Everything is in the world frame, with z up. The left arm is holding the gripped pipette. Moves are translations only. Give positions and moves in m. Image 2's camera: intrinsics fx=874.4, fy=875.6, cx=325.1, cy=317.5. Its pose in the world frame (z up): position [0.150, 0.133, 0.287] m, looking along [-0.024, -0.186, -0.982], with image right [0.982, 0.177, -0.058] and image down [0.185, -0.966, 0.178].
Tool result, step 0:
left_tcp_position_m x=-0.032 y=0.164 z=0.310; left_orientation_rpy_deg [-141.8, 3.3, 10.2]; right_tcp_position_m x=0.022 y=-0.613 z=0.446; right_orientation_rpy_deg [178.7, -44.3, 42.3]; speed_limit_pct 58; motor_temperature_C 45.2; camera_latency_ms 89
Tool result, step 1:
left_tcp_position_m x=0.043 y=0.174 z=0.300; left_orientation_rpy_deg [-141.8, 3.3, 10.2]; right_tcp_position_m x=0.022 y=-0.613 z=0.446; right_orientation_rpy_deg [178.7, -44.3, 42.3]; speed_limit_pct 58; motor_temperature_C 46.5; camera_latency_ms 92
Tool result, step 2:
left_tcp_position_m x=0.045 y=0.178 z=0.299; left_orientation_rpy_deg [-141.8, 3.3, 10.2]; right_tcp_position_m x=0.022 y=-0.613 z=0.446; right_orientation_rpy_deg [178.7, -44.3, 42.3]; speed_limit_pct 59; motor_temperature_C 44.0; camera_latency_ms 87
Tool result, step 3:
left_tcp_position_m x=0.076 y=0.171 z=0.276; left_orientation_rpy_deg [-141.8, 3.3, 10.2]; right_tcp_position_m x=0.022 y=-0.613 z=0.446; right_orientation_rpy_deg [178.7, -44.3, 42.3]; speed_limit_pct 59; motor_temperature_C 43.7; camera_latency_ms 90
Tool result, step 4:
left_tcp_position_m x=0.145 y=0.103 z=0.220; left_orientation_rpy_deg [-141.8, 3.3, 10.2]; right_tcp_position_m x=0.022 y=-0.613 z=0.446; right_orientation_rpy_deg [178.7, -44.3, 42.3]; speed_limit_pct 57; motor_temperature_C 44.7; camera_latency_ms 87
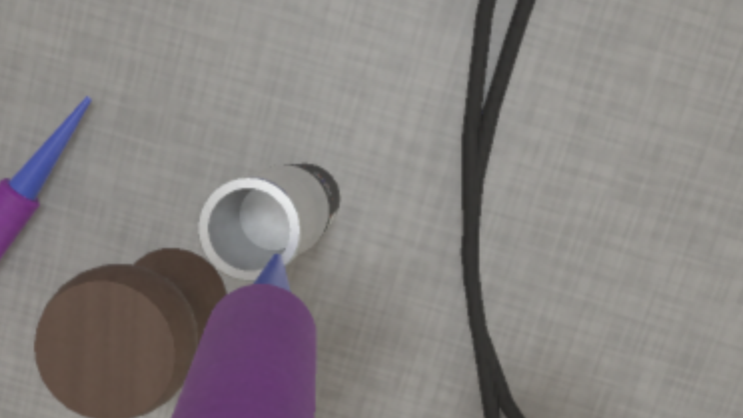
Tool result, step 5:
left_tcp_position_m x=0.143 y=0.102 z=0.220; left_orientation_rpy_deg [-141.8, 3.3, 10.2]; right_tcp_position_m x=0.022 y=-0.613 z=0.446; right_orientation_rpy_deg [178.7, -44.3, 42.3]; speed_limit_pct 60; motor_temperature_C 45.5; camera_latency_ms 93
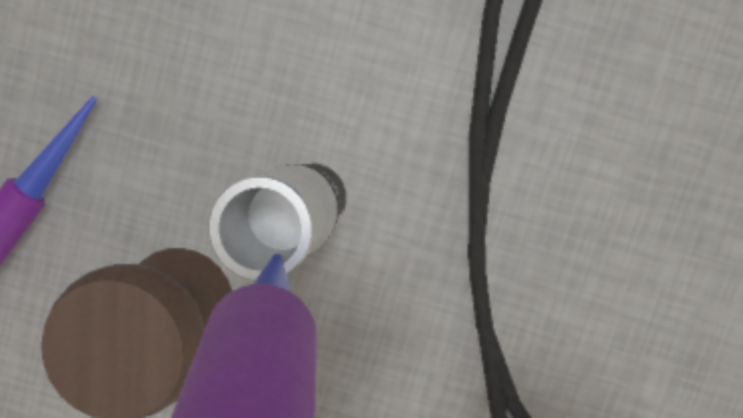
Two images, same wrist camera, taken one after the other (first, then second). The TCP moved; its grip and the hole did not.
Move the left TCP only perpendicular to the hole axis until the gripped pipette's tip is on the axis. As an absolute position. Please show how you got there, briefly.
Now at x=0.143 y=0.102 z=0.220
Move by x=-0.005 y=0.004 z=0.000
x: 0.143 - 0.005 = 0.138
y: 0.102 + 0.004 = 0.106
z: 0.220 + 0.000 = 0.220
=> x=0.138 y=0.106 z=0.220
